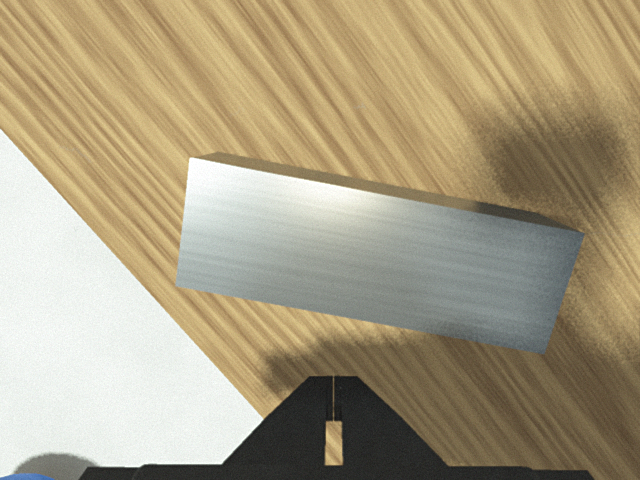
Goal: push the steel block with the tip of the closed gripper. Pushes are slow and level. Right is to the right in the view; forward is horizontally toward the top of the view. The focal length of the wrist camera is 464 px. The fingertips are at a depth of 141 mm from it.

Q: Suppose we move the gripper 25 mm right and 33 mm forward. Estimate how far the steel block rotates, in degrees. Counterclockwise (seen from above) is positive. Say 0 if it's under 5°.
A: 17

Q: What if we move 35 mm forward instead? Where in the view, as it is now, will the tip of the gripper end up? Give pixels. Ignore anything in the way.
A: (332, 274)

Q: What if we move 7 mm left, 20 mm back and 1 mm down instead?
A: (312, 436)
